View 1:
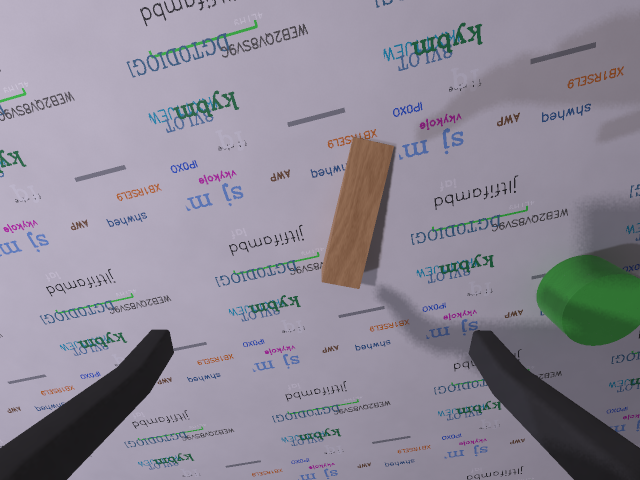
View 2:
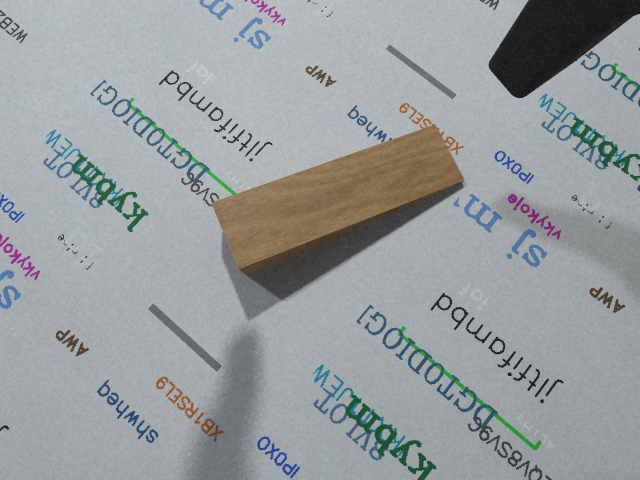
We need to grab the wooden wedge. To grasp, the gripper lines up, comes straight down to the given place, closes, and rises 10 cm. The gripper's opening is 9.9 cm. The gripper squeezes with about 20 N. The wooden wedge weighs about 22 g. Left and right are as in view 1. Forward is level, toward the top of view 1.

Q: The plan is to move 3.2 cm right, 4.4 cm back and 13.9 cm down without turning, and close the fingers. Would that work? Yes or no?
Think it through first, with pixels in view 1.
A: Open fingertips: [298, 269] and [427, 269]
Their height above the table: 0.6 cm
Way in: clear.
The fingers overlap it by 1.6 cm from their tips.
Width at the pads: 2.7 cm
Once gripped, the pads press on it head-on.
Weight: about 22 g
Center of mass: [351, 231], 3.4 cm horizontally from the middle of where it's gripped
The pads can hold that.
Answer: Yes
